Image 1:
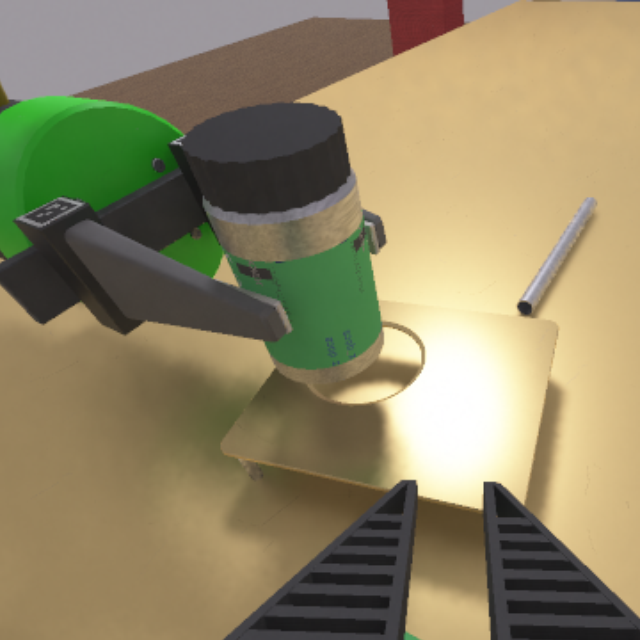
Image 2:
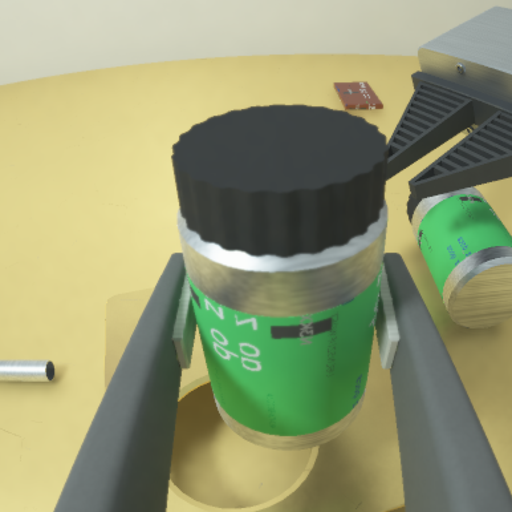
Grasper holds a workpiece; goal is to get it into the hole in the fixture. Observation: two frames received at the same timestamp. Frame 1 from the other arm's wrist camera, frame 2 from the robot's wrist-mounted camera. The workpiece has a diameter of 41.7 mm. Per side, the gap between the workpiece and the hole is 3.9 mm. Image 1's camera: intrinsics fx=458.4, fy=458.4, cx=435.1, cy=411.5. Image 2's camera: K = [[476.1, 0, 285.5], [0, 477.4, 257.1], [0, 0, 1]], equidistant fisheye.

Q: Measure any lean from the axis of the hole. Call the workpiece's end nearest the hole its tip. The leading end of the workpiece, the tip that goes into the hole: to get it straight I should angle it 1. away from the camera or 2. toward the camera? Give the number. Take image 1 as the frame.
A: 2

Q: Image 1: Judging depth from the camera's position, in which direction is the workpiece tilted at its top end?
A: Toward the camera's position

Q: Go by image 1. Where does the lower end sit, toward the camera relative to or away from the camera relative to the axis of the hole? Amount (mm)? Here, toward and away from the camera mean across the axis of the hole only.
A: toward, 13.5 mm

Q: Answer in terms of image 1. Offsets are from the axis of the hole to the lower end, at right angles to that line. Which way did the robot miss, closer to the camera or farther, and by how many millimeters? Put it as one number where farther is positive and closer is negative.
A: -13.5 mm

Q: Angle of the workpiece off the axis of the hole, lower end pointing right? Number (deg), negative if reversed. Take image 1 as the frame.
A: -1

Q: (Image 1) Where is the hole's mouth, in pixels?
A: [364, 359]

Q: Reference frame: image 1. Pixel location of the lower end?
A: [329, 347]

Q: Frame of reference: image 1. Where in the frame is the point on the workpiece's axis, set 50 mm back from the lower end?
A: [290, 218]

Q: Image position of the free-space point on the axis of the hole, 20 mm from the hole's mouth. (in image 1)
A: [355, 322]

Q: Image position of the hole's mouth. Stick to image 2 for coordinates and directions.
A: [234, 435]

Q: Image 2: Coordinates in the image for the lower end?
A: [289, 389]

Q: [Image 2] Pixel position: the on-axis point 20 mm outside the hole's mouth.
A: [226, 401]

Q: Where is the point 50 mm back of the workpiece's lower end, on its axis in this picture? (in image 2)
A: [283, 243]

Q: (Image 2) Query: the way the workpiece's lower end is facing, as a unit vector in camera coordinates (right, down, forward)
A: [0.03, 0.79, 0.61]

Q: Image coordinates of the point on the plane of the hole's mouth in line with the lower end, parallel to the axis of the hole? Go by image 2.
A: [291, 429]

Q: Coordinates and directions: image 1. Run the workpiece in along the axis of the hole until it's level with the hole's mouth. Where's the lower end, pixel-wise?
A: [343, 387]
